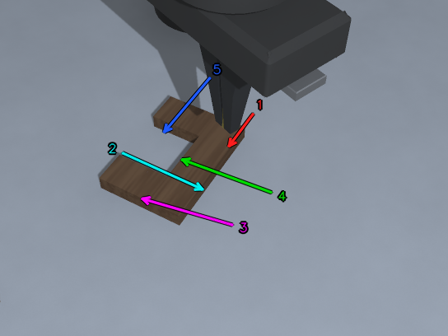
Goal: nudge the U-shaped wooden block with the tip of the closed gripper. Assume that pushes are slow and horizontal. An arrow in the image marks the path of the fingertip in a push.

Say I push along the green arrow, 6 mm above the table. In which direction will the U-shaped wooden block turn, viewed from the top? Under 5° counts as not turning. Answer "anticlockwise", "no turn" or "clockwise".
no turn
